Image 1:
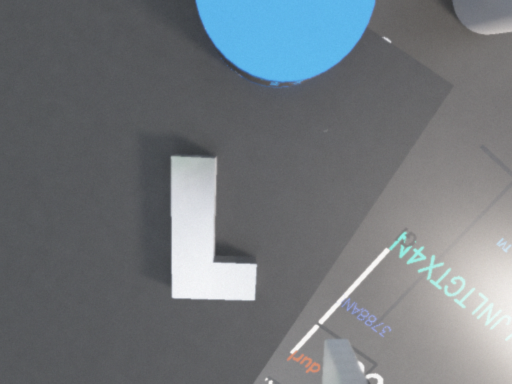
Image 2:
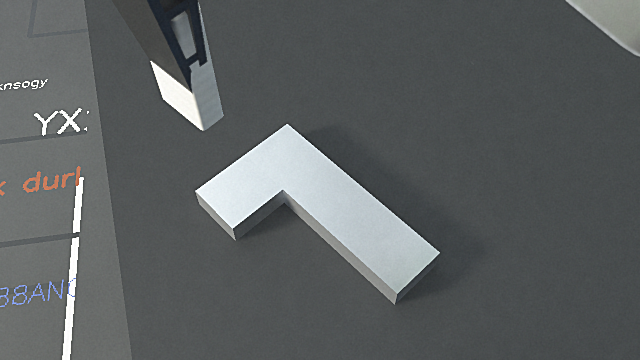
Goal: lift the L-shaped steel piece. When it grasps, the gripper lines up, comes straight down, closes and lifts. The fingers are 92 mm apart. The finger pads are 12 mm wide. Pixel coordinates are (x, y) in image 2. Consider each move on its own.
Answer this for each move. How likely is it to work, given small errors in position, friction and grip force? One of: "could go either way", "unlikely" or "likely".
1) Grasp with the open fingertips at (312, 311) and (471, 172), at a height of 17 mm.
unlikely
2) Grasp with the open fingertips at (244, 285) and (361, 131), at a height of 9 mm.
could go either way
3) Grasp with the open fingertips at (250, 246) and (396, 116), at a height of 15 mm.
unlikely
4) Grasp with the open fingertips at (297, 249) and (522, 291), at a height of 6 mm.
unlikely
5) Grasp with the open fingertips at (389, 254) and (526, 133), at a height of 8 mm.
unlikely
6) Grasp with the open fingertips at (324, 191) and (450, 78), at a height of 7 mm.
unlikely
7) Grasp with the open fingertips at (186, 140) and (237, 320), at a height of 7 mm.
unlikely
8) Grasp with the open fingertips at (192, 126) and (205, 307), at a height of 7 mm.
unlikely
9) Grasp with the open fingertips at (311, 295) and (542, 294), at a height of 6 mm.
unlikely
